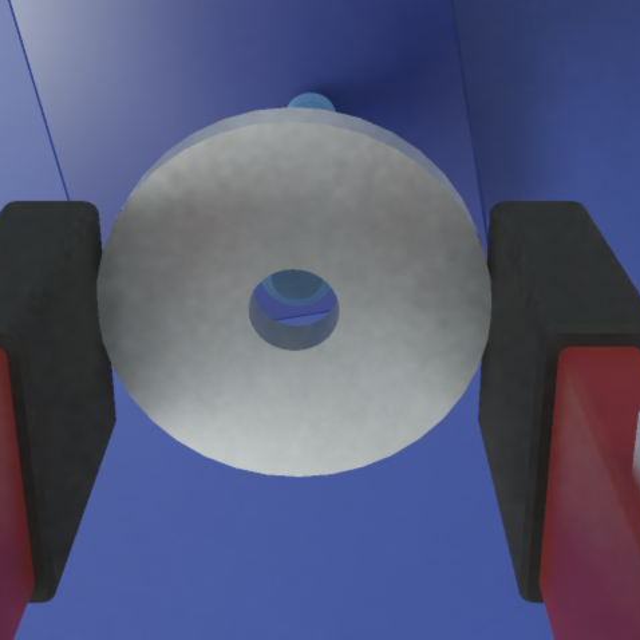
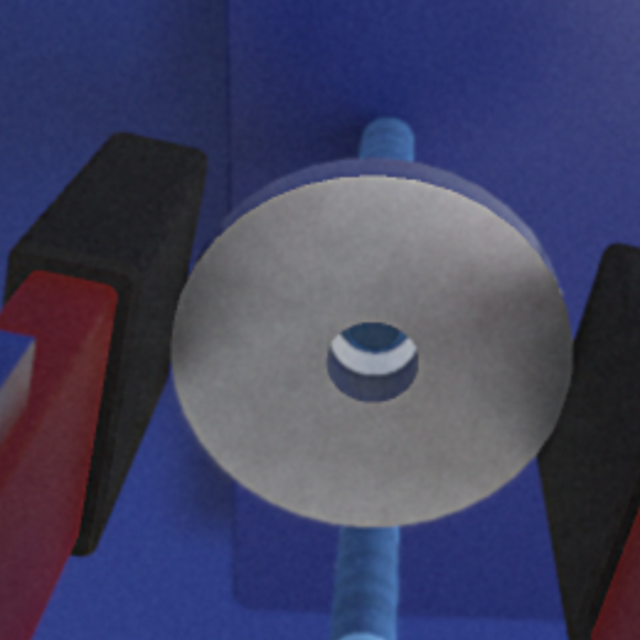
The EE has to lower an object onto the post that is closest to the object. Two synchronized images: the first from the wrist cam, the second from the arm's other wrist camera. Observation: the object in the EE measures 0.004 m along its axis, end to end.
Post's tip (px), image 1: (297, 277)
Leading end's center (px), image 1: (296, 287)
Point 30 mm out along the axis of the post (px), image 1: (279, 485)
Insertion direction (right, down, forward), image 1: [0.00, -0.33, 0.94]
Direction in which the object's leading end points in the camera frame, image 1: [0.01, -0.33, 0.94]
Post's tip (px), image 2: (374, 326)
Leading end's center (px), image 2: (374, 336)
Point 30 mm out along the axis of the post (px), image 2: (357, 561)
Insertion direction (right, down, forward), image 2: [0.00, -0.33, 0.94]
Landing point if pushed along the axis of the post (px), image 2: (374, 325)
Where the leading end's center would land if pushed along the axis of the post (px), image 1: (297, 278)

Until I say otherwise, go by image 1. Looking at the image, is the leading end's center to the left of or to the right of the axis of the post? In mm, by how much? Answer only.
0 mm

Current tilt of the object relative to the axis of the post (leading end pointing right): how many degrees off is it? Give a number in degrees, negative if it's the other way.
0

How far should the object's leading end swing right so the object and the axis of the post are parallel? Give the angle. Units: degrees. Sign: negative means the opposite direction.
0
